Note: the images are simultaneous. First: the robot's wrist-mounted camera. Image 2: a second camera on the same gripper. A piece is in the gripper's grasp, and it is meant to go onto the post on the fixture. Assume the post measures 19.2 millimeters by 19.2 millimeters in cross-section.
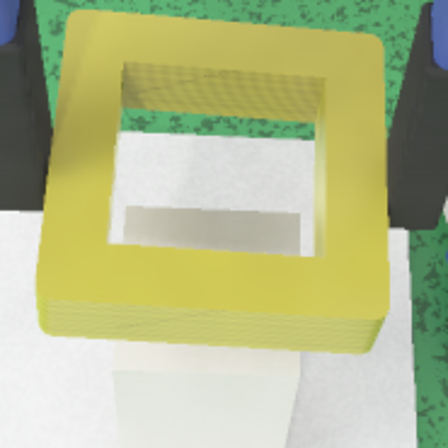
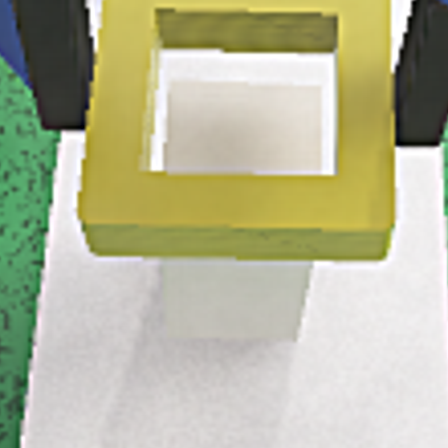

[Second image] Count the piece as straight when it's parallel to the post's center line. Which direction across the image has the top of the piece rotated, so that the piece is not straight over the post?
Left
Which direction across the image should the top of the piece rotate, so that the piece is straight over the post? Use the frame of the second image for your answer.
Right
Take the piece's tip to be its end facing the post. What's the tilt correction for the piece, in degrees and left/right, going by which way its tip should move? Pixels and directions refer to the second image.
3° left
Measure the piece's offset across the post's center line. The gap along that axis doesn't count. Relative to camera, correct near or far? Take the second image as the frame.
Far
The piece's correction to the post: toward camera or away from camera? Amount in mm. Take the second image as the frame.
Away from camera, 4 mm.
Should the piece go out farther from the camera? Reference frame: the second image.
Yes
